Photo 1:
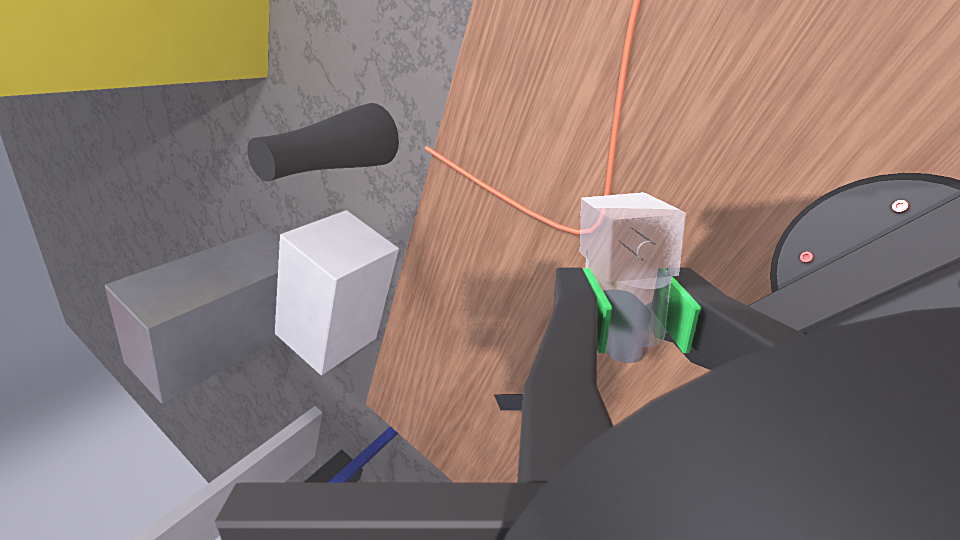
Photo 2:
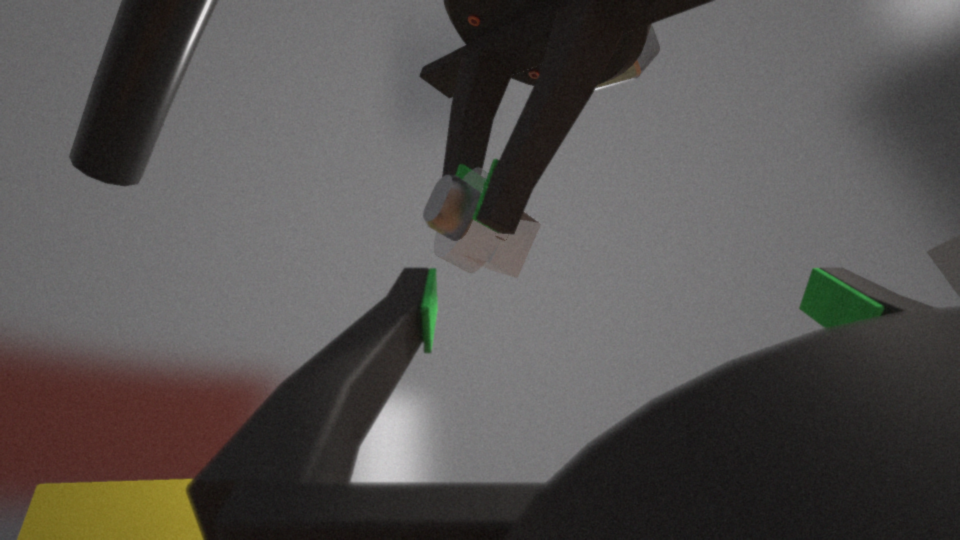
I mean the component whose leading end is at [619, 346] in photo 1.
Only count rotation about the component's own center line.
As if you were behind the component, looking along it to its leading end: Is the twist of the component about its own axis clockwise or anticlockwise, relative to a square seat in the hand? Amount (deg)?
Anticlockwise, 5°

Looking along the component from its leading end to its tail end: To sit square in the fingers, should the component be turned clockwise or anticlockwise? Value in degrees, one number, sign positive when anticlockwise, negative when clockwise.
5
